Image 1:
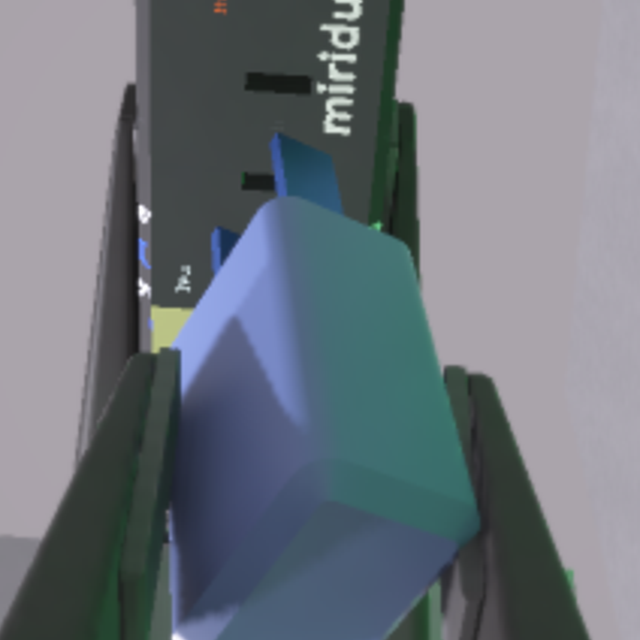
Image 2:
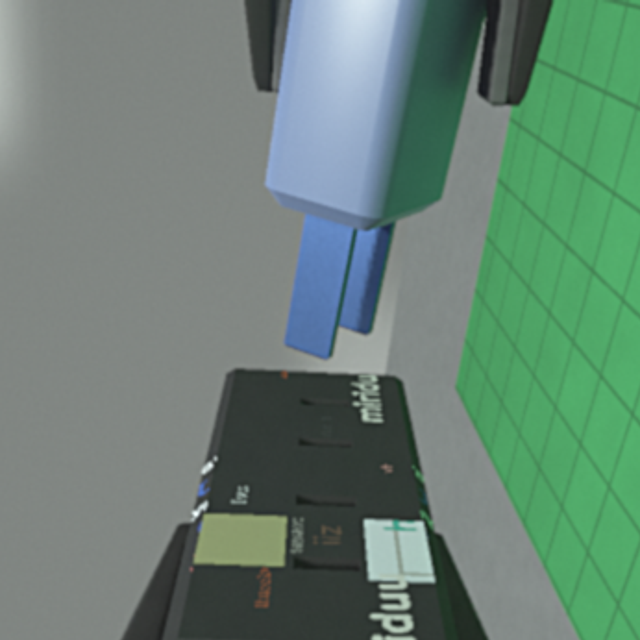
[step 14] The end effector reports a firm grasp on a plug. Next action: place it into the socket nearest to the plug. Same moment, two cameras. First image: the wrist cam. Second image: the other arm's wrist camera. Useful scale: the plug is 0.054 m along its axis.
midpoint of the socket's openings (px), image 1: (275, 134)
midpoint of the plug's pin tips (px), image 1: (270, 194)
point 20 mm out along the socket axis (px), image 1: (265, 239)
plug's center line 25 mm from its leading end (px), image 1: (291, 349)
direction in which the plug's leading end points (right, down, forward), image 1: [-0.12, -0.60, 0.79]
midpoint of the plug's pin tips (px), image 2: (329, 340)
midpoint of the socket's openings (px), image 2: (325, 421)
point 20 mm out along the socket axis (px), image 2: (332, 281)
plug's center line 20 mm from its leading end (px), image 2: (359, 188)
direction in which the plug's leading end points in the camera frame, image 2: [-0.18, 0.87, 0.46]
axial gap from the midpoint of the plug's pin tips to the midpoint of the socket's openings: 12.0 mm
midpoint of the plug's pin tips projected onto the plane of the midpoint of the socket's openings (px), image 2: (325, 421)
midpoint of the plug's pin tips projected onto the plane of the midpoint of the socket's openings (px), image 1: (275, 134)
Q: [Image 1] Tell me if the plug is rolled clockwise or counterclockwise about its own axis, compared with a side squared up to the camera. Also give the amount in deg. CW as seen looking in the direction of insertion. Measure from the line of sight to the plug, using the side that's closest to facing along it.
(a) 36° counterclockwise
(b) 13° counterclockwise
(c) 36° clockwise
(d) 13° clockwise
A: c
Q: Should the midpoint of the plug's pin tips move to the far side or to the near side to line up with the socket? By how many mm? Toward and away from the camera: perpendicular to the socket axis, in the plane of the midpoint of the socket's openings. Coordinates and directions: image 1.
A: 0.0 mm
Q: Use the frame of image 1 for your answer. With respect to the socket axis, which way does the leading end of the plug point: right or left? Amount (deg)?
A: 7° left
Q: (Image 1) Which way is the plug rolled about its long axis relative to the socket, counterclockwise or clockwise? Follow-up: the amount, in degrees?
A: 27° clockwise
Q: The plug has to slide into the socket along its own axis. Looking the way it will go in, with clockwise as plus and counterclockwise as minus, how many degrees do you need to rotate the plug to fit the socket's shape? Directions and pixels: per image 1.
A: -27°
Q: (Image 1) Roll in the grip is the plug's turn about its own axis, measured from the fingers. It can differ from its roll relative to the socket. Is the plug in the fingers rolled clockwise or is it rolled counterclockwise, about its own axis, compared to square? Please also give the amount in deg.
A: 27° clockwise
